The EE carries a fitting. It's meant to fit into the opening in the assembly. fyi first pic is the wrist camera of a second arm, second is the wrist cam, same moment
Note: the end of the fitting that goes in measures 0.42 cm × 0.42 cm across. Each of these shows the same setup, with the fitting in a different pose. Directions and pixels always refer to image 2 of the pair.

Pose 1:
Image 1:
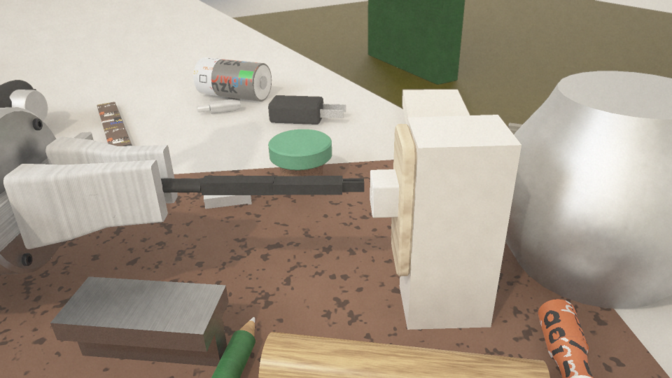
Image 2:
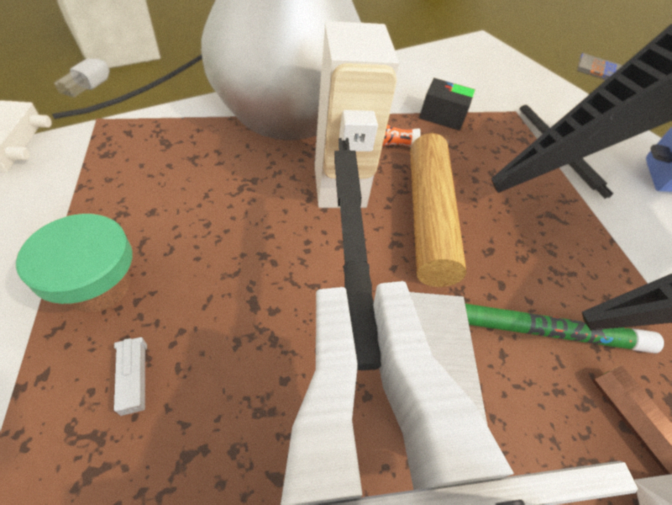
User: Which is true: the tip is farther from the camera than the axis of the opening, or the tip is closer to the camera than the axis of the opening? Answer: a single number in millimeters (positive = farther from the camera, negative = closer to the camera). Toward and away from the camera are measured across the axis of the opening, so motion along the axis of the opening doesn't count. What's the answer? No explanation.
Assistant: -2
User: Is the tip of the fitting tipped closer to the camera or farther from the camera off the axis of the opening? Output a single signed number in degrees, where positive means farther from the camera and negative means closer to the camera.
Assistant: 1
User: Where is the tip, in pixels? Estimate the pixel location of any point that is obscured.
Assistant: (343, 141)

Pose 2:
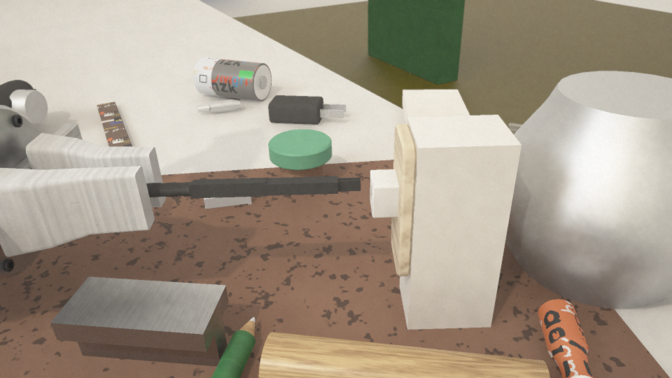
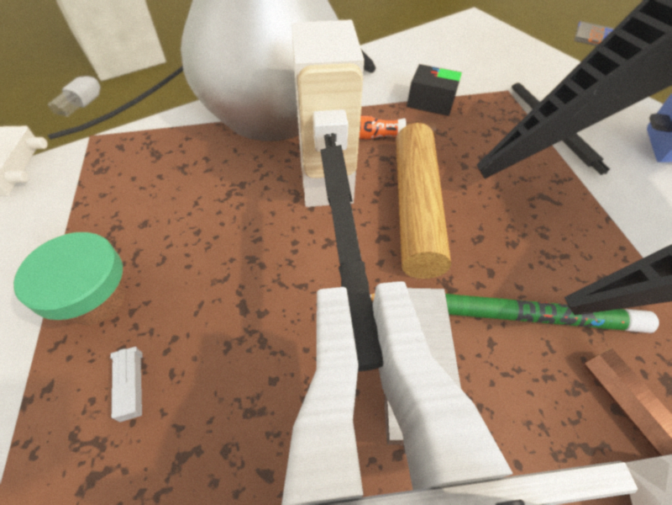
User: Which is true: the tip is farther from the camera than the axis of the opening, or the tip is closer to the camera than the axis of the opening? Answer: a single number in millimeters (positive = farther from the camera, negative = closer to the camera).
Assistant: -4
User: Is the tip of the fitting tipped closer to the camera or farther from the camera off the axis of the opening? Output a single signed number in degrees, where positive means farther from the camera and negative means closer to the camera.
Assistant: 0
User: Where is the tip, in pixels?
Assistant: (329, 137)

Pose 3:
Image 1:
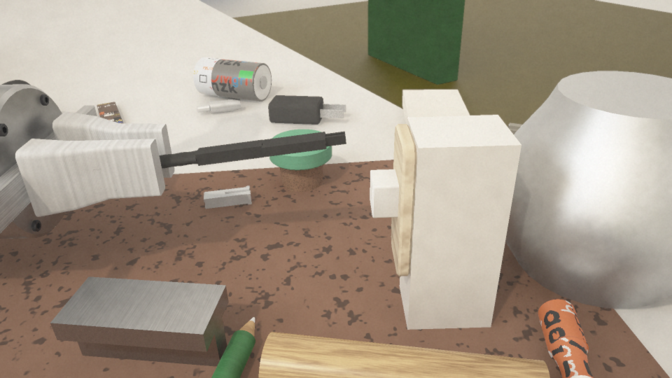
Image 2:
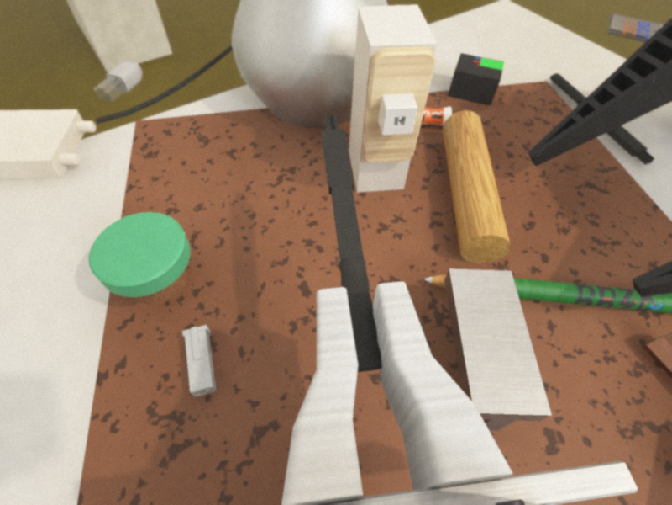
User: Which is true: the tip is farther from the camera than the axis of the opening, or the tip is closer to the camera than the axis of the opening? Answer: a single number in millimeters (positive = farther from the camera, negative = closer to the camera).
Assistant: -19
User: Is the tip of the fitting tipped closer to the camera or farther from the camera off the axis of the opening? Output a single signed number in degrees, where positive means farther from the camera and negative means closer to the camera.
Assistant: -6
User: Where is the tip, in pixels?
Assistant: (330, 118)

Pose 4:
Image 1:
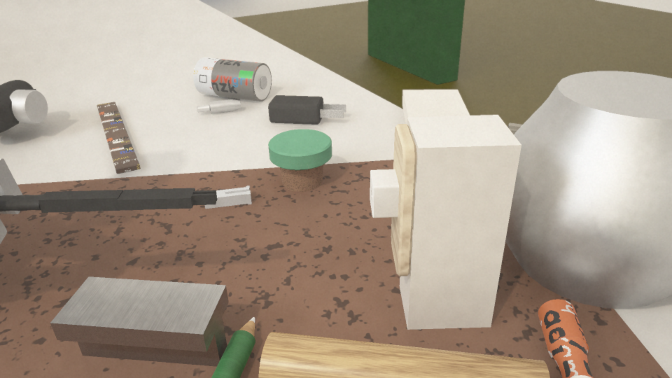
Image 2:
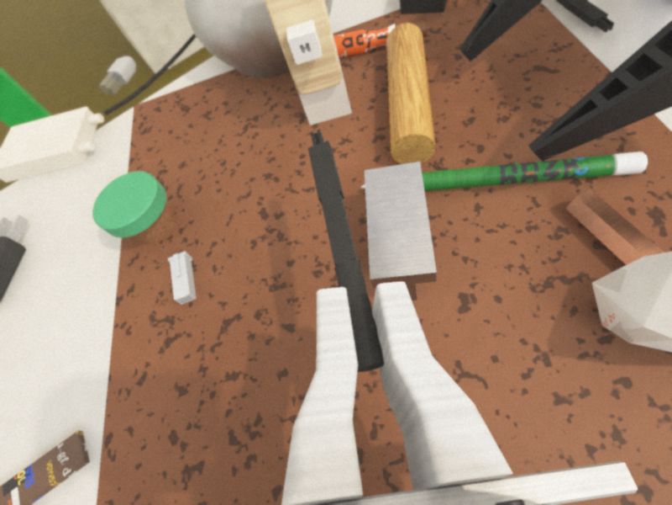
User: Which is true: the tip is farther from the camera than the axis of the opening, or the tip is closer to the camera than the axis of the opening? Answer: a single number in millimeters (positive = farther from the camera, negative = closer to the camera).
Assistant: 0
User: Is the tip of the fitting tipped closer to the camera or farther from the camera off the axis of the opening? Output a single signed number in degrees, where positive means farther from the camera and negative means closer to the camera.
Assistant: 2
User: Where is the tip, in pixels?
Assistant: (316, 134)

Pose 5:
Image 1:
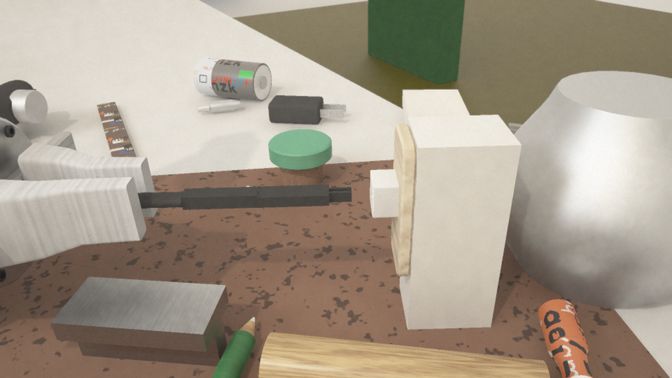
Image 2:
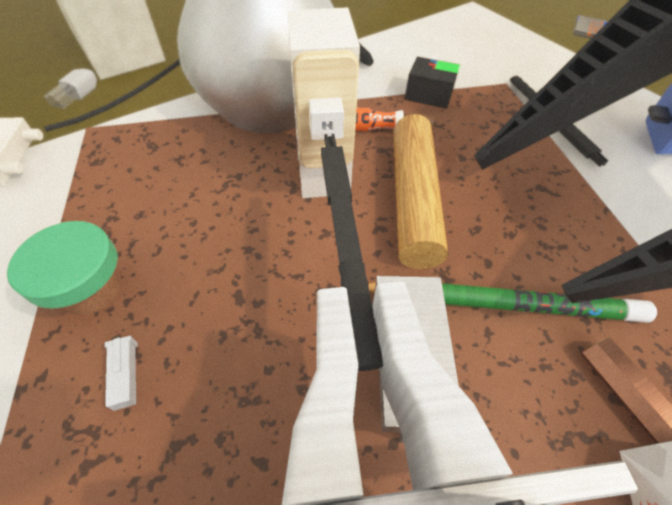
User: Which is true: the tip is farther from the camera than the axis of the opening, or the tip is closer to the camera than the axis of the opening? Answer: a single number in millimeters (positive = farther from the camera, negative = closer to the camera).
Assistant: 0
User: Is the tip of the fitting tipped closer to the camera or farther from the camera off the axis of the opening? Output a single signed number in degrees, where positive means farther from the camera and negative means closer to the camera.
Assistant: 0
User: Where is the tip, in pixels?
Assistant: (329, 137)
